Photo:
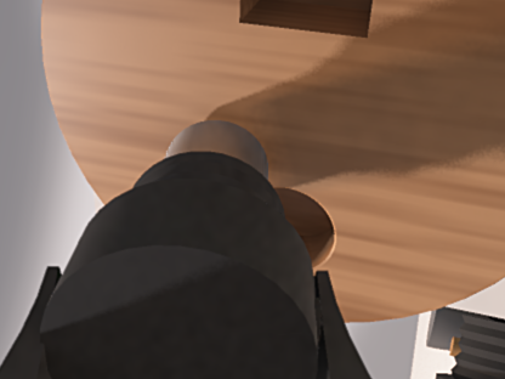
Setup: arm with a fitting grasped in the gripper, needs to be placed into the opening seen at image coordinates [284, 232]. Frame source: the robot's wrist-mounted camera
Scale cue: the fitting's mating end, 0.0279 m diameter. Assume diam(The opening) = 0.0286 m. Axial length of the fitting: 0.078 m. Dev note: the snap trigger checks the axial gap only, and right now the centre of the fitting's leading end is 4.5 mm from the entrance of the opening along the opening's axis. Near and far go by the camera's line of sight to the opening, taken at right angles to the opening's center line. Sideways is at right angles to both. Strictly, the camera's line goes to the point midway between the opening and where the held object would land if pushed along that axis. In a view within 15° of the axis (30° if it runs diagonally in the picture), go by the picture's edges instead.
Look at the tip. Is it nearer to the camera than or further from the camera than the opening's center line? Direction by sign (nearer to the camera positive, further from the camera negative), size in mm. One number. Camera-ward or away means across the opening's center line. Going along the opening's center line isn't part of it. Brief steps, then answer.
Tip at (216, 167), opening at (284, 232)
Gap along the axis ≈ 4.5 mm
Pushed straight in, it lands at (221, 159)
Its miss has a component of 35.7 px nearer to the camera
Scale that way ≈ 2.96 px/mm
Offset = 35.7 / 2.96 = 12.1 mm
Answer: 12.1

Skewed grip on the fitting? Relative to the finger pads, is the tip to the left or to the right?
Right

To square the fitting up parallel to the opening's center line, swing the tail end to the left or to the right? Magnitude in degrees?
10° left

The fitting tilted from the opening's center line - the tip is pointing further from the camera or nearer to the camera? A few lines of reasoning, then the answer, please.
Tip at (216, 167)
50 mm back along its center line: (195, 270)
If it were straight, that would be at (145, 278)
The difference has a component of 26.2 px nearer to the camera
At about 3.43 px/mm, that's 26.2 / 3.43 = 7.6 mm
Its tail end leans asin(7.6 / 50) = 9° that way, so its tip points further from the camera
Answer: Further

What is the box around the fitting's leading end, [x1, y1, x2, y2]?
[168, 120, 266, 210]

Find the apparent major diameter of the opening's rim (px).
101

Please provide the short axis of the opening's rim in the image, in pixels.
81

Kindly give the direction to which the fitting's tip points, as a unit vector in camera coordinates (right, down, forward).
[0.10, -0.53, 0.84]

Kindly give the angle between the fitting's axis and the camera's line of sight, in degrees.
26

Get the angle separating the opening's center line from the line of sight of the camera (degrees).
36
